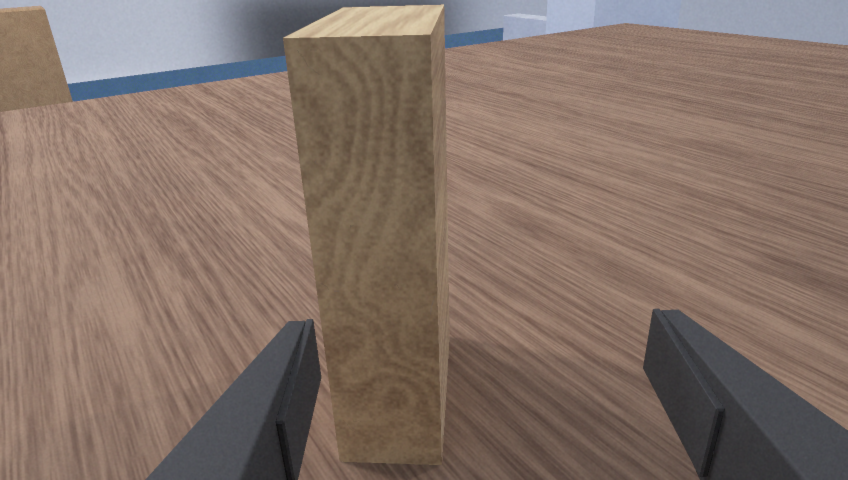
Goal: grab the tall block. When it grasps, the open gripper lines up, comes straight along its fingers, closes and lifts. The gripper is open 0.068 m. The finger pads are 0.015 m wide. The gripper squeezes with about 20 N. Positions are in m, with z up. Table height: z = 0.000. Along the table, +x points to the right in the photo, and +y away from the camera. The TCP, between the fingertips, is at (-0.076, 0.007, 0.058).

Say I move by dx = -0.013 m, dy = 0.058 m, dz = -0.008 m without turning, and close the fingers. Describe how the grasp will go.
It's held firmly, and lifts cleanly.
